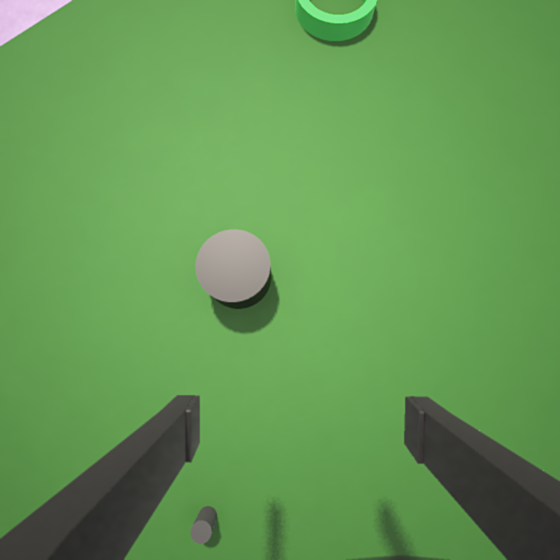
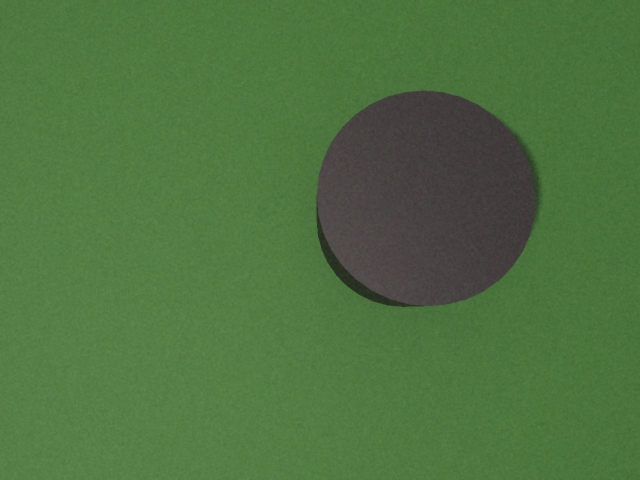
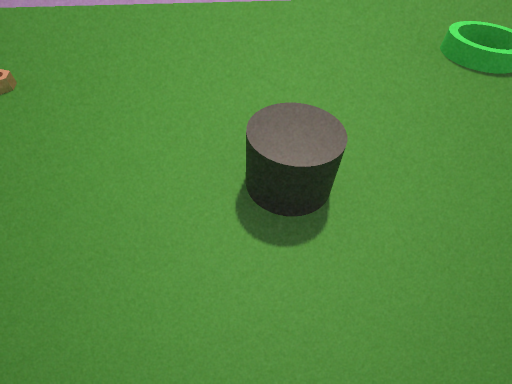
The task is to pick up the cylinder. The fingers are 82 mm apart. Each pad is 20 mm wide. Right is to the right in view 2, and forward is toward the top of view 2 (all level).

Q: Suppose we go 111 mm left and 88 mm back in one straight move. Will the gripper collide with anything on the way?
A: No.
